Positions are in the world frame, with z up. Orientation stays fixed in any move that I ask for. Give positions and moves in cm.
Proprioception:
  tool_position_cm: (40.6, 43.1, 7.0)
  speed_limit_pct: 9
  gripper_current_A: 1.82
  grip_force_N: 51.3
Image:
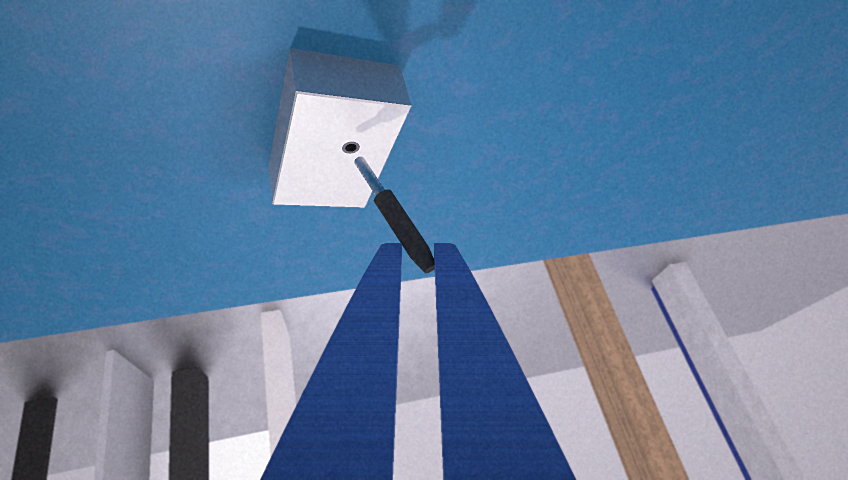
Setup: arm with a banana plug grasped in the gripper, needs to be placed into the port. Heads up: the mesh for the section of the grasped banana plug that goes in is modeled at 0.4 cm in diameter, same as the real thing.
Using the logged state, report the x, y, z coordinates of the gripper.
(40.6, 43.1, 7.0)

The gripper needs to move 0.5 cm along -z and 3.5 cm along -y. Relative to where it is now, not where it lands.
(0.0, -3.5, -0.5)

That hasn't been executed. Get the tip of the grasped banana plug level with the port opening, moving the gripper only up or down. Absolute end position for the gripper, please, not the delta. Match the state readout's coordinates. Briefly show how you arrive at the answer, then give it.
Now at (40.6, 43.1, 7.0)
Move by (0.0, 0.0, -1.0)
x: 40.6 + 0.0 = 40.6
y: 43.1 + 0.0 = 43.1
z: 7.0 - 1.0 = 6.0
=> (40.6, 43.1, 6.0)
